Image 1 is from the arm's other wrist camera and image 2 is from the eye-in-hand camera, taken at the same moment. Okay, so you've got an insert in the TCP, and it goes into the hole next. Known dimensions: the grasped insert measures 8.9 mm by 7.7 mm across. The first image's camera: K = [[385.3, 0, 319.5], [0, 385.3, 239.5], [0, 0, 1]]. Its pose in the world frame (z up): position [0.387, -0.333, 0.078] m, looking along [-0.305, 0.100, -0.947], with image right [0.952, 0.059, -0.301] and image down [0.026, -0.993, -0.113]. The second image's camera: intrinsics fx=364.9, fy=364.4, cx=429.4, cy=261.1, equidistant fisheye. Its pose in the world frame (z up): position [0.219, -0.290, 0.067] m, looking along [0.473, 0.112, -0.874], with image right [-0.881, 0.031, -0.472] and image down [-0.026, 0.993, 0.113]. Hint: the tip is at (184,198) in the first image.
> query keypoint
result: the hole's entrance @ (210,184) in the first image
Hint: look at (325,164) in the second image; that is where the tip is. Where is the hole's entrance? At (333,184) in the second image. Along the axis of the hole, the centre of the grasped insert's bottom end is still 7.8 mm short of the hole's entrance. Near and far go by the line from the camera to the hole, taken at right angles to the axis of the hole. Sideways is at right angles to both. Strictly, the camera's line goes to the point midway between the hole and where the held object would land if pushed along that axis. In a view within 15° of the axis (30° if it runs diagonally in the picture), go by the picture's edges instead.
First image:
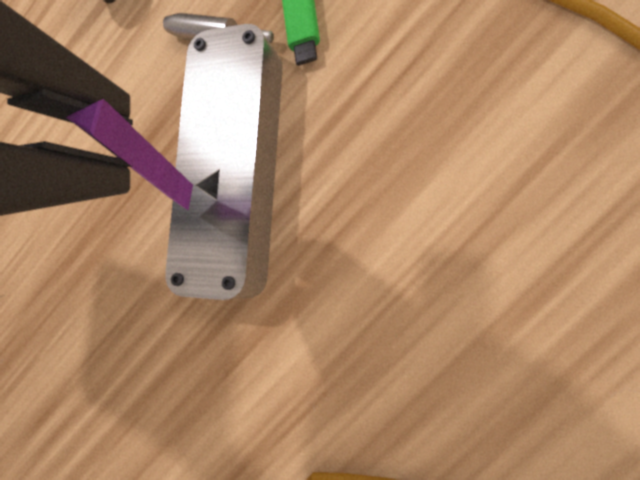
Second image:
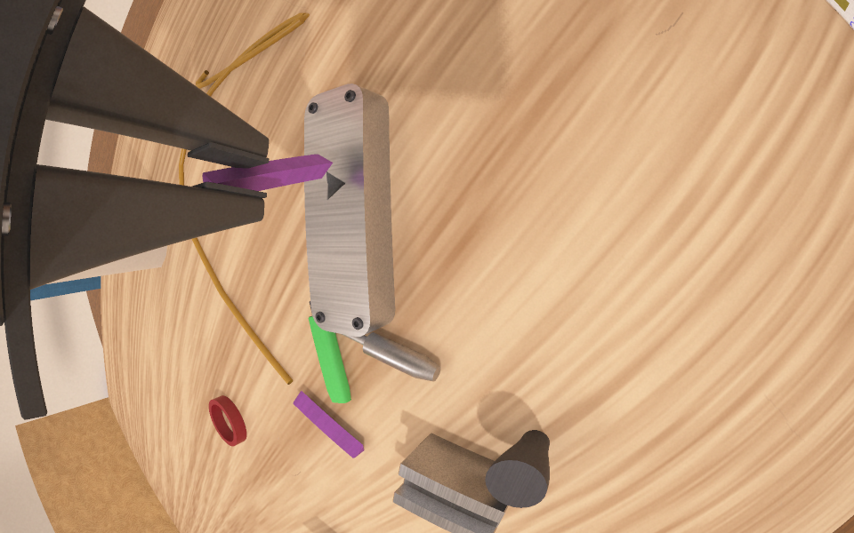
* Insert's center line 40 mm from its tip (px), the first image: (97,126)
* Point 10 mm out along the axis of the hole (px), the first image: (191,176)
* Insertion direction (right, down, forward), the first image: [0.30, 0.11, 0.95]
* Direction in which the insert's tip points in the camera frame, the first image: [0.14, 0.29, 0.95]
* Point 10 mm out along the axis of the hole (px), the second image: (313,183)
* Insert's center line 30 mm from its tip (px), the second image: (248,178)
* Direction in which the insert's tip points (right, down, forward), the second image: [0.58, -0.29, 0.76]
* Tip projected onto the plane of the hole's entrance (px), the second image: (340,166)
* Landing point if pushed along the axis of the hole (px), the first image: (198,203)
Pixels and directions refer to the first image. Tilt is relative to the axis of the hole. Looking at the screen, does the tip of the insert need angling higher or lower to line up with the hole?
Higher
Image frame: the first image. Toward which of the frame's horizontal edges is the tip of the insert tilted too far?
Toward the bottom edge
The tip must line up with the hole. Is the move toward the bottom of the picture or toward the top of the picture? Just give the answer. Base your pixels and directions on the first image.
Up
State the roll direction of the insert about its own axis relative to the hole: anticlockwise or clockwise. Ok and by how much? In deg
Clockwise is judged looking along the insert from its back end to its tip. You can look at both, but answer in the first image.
Anticlockwise, 1 degree
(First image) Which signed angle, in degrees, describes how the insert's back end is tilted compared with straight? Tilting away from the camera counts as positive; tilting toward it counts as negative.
-5°
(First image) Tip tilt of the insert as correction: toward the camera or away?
As correction, the tip should be tilted 5° toward the camera.
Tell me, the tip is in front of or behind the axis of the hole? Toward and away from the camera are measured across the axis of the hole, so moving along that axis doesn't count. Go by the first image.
Behind
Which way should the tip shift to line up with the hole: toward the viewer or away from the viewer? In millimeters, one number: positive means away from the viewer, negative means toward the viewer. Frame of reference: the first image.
-2
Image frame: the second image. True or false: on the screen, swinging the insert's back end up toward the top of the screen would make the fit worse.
False
